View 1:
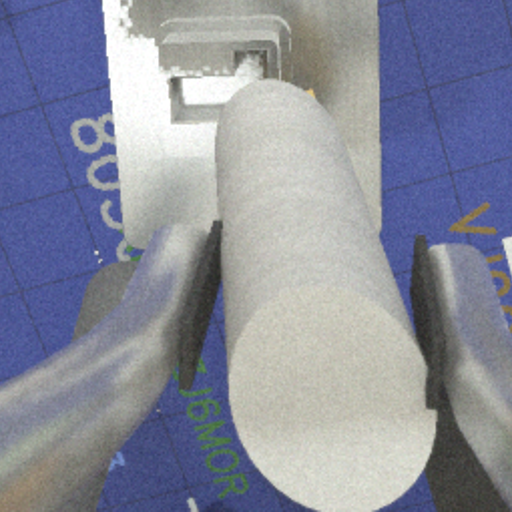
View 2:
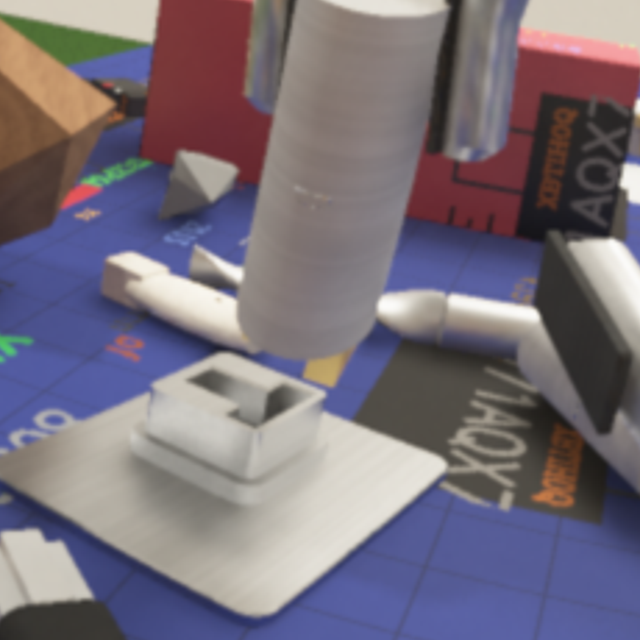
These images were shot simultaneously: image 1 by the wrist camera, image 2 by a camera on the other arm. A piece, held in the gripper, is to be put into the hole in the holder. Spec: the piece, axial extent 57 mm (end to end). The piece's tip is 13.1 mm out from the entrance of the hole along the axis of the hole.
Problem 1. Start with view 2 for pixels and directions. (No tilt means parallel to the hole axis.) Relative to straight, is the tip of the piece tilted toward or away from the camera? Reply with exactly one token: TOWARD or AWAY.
AWAY
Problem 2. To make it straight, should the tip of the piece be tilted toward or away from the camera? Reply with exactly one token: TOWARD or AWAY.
TOWARD
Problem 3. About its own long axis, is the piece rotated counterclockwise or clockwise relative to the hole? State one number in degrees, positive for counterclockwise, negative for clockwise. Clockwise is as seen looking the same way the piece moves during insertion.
+16
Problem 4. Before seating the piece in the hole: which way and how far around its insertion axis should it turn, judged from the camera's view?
clockwise 16°
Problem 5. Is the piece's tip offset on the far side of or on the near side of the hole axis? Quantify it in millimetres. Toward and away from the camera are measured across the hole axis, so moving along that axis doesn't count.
near side, 8.6 mm
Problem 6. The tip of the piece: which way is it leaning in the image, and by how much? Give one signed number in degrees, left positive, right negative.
3°
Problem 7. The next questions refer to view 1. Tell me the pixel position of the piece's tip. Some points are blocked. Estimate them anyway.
[279, 144]
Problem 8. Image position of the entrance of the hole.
[220, 99]
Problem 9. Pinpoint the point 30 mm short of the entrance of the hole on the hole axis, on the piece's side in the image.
[199, 163]
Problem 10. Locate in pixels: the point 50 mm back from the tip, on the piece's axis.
[325, 361]
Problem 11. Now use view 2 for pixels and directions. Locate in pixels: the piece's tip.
[297, 345]
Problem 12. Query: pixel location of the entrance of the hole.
[240, 390]
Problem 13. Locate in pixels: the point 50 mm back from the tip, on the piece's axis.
[371, 30]
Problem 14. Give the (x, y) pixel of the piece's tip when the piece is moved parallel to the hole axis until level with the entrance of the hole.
[283, 421]
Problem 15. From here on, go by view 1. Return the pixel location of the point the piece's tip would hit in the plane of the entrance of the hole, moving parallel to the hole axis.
[281, 118]
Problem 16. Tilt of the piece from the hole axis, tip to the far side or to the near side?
near side
